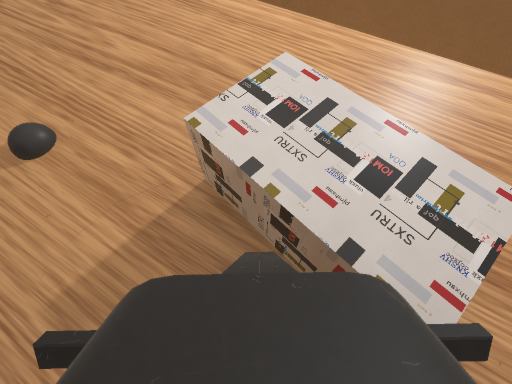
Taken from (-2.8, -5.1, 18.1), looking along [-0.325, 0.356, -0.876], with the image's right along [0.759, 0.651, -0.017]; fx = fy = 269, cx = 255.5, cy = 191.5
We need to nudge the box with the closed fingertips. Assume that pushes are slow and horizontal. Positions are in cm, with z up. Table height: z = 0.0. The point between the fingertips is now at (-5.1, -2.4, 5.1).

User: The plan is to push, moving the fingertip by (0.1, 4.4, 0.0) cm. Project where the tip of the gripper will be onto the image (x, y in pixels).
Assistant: (312, 195)

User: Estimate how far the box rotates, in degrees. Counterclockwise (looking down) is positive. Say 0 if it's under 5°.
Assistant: 0
